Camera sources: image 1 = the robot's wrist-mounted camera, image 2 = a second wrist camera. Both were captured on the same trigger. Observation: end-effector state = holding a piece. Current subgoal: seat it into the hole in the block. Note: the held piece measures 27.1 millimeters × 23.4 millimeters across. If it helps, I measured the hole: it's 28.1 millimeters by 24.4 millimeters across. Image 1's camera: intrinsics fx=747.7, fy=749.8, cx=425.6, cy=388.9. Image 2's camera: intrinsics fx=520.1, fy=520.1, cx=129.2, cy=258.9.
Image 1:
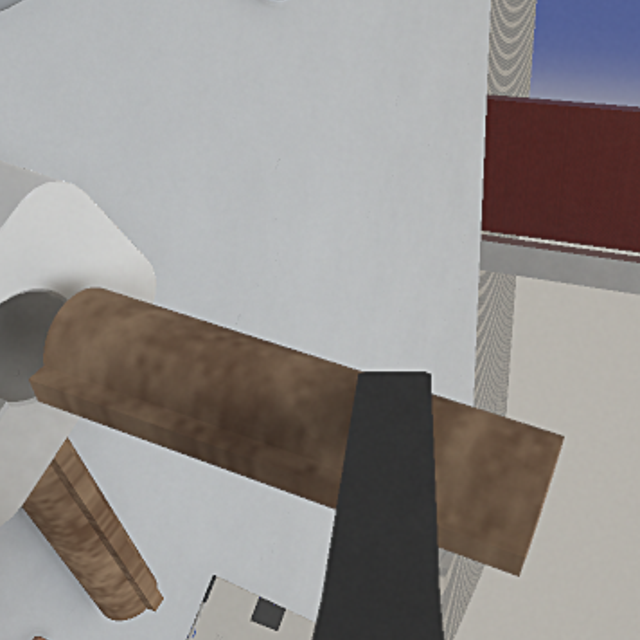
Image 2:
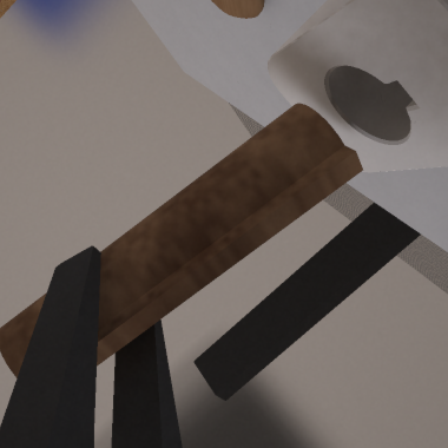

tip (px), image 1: (86, 342)
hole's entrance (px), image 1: (30, 348)
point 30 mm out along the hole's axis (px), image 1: (136, 395)
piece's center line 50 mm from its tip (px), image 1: (303, 415)
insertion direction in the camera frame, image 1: [-0.88, -0.33, 0.35]
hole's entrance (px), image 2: (365, 106)
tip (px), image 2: (321, 140)
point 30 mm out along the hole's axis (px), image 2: (279, 192)
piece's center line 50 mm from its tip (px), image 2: (166, 256)
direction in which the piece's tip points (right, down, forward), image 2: [0.80, -0.60, -0.08]
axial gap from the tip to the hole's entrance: 11.4 mm
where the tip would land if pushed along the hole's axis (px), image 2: (352, 109)
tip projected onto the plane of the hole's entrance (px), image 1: (47, 325)
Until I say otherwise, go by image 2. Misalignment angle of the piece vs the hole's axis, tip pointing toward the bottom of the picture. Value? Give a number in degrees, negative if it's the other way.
+8
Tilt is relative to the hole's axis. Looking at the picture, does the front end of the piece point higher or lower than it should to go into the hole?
lower
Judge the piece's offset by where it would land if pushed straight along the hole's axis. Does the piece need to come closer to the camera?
Yes.
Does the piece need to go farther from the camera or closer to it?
Closer to the camera, by 5.6 mm.
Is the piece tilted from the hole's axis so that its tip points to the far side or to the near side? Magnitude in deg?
near side, 3 degrees
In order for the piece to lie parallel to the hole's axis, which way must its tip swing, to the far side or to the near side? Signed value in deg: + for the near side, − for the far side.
-3
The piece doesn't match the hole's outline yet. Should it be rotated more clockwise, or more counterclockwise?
It should be rotated more counterclockwise.
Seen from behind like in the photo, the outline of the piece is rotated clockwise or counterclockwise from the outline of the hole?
clockwise
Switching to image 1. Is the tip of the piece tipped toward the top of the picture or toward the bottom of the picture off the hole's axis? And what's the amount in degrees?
down, 4 degrees
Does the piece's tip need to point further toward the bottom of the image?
No
